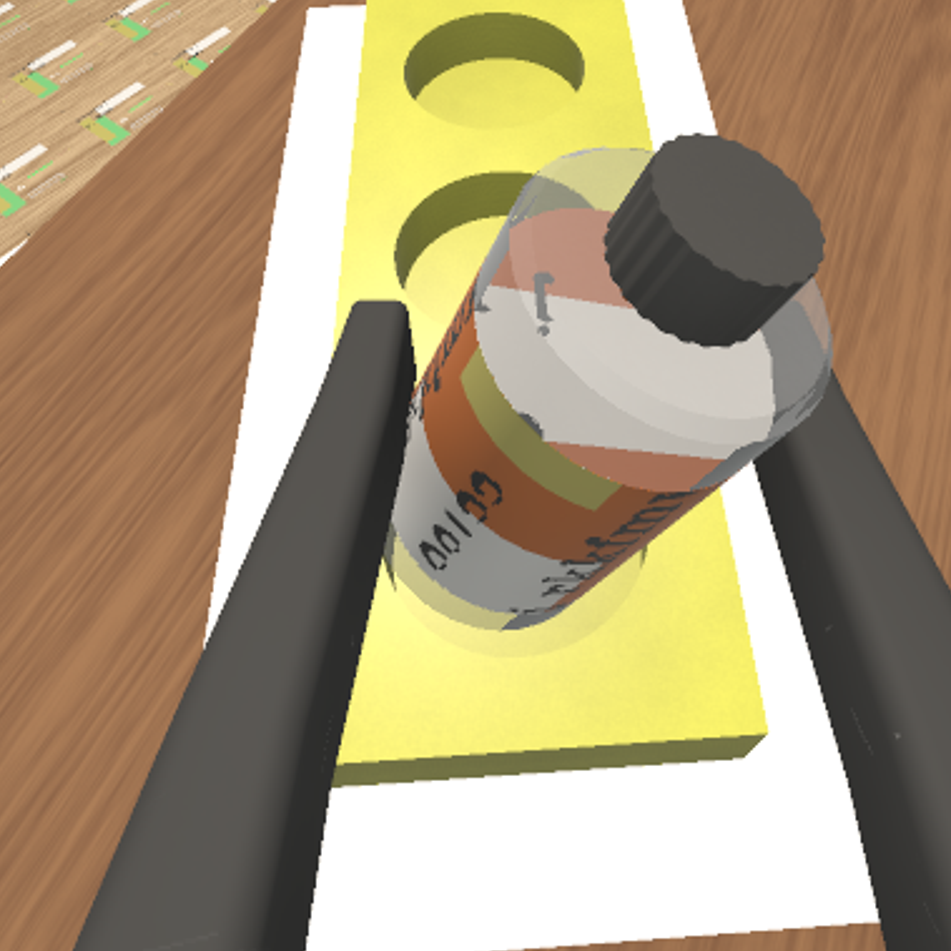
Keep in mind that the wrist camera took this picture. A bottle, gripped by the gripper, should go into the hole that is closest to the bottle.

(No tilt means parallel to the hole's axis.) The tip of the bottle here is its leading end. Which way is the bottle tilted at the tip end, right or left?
Left

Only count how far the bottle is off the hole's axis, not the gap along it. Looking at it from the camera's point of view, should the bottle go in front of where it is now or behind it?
behind

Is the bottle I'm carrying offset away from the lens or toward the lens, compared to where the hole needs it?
It's offset toward the lens.

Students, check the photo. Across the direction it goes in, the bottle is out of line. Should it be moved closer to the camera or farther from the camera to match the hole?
Farther

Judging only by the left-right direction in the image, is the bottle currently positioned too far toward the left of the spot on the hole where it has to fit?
Yes

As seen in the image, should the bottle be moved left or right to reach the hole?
Right
